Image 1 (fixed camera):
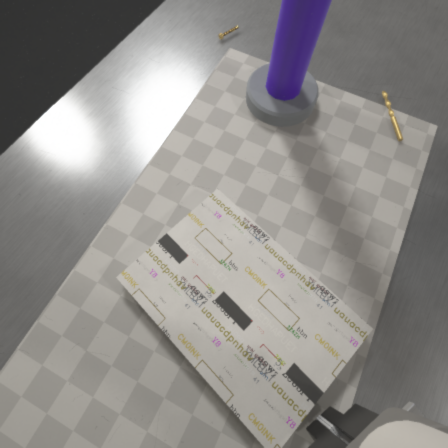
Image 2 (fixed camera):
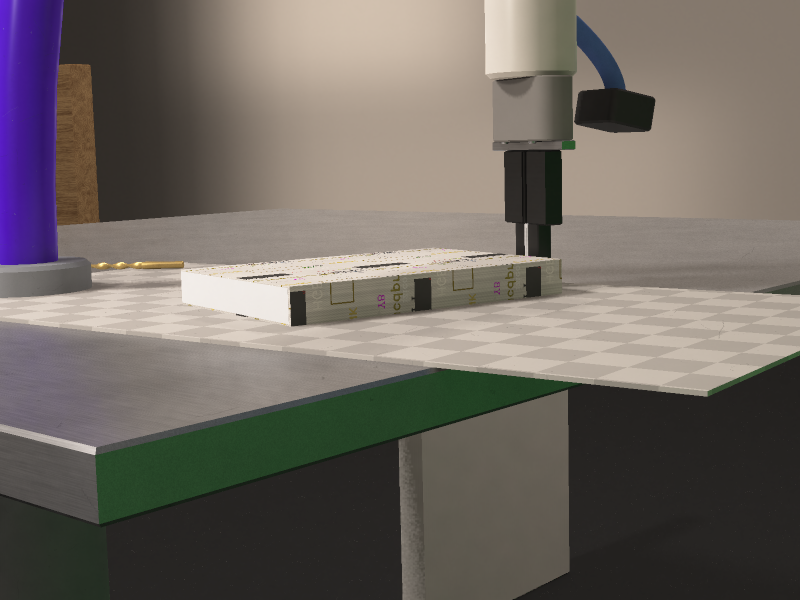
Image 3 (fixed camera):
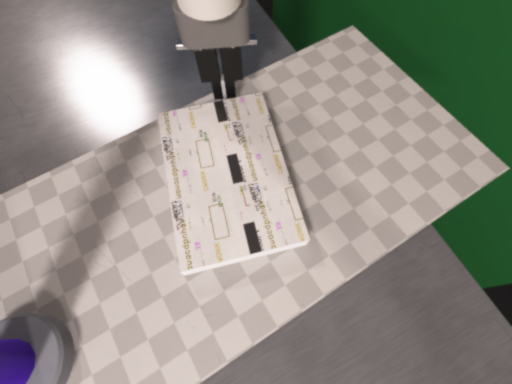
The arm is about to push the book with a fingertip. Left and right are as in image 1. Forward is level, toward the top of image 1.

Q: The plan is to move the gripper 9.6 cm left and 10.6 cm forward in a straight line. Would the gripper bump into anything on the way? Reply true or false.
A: true
